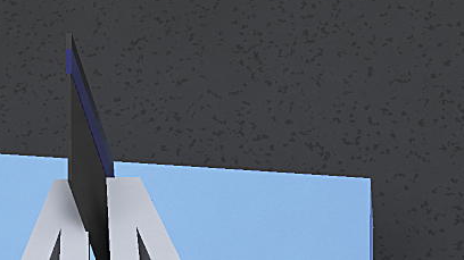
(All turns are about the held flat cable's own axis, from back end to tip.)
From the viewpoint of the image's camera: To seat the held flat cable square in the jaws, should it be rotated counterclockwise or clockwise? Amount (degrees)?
clockwise, 14°
